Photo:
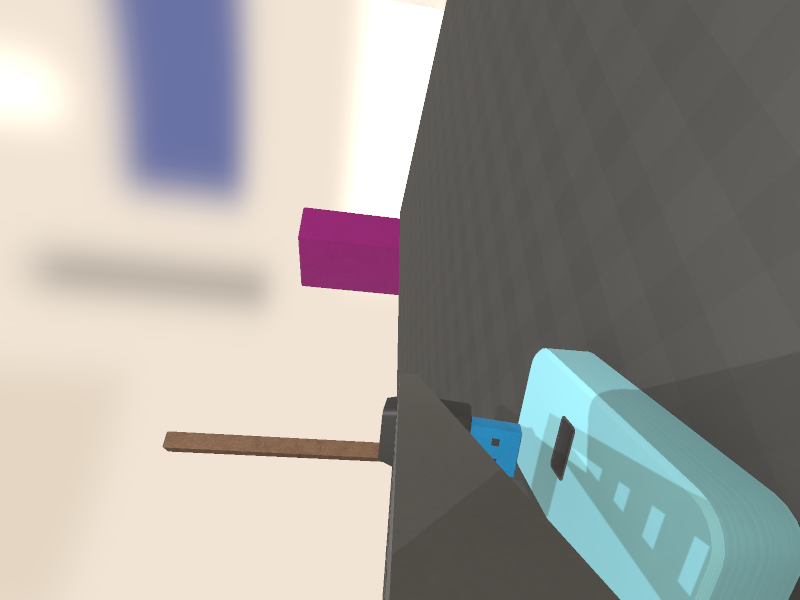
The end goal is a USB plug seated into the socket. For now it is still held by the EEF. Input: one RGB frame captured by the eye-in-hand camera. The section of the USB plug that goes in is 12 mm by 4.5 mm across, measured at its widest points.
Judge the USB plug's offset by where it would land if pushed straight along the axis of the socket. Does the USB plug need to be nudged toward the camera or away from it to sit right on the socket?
Toward it
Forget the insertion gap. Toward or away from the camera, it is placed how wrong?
Too far away from the camera
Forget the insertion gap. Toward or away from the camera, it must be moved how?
Toward the camera
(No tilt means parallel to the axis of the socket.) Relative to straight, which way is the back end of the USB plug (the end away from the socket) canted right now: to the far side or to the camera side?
Far side
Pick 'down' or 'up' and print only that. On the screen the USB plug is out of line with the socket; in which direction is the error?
down
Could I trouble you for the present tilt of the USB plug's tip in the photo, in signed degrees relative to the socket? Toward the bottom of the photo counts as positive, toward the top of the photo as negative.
+6°
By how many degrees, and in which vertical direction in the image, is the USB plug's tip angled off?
6° down
